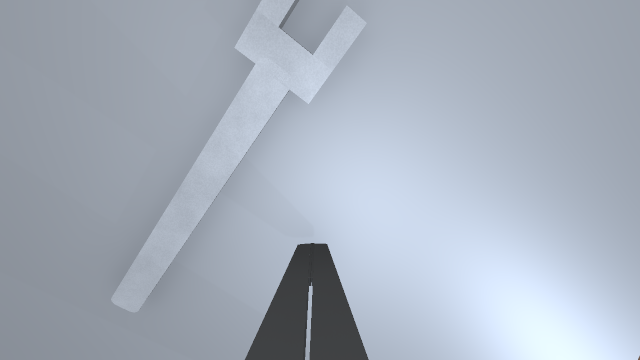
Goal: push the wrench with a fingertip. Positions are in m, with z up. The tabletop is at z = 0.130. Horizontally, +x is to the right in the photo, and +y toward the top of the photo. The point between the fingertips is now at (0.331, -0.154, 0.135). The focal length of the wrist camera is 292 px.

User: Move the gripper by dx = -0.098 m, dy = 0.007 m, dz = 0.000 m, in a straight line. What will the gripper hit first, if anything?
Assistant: The wrench

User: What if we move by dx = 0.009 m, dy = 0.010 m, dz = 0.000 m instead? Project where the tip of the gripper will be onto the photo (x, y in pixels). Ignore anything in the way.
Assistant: (326, 233)

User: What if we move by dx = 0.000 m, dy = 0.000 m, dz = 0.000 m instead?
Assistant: (312, 246)
